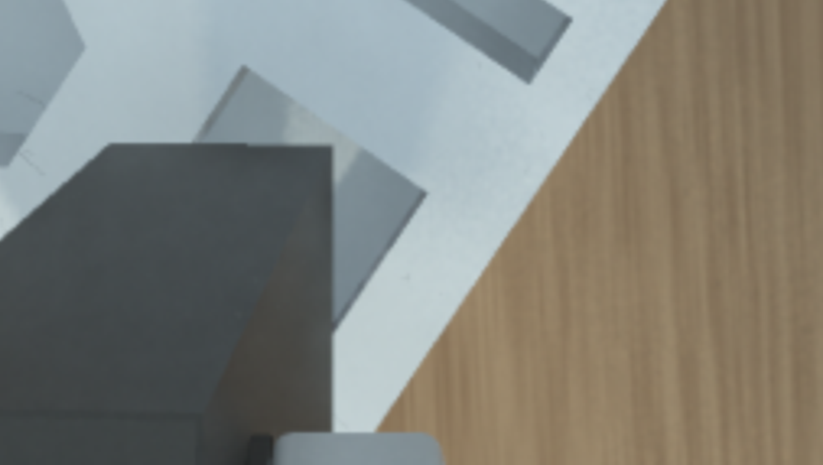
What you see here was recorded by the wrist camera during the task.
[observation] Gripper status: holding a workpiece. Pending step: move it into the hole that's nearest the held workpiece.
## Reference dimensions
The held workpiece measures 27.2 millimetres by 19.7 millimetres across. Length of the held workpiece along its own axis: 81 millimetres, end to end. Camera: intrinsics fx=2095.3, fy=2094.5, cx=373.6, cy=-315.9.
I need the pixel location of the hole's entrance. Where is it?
(252, 253)

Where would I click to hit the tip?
(221, 300)

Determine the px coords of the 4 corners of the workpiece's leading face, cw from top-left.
(111, 141), (333, 144), (333, 461), (108, 456)

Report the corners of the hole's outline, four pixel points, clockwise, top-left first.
(243, 64), (428, 193), (261, 442), (79, 312)

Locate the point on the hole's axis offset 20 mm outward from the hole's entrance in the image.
(206, 318)

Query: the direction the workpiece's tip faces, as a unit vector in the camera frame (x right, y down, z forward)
[0.06, 0.05, 1.00]

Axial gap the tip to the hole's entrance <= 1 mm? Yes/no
No

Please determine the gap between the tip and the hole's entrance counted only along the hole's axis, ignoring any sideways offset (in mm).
10.4

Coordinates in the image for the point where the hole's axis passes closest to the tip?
(229, 285)

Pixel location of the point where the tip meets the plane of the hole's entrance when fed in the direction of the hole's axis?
(244, 267)

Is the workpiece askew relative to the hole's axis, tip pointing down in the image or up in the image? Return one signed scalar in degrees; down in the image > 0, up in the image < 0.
3

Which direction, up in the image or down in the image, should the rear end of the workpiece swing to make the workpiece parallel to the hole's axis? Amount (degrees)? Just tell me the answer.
3° down

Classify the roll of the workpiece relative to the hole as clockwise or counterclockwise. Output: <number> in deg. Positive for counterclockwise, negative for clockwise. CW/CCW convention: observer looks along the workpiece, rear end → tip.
34

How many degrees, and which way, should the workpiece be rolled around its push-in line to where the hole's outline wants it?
34° clockwise.

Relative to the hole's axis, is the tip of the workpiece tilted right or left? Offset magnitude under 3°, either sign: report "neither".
Left

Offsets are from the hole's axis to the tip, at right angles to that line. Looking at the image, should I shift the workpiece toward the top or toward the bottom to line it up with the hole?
Shift it toward the top of the image.

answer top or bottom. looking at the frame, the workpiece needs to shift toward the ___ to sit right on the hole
top
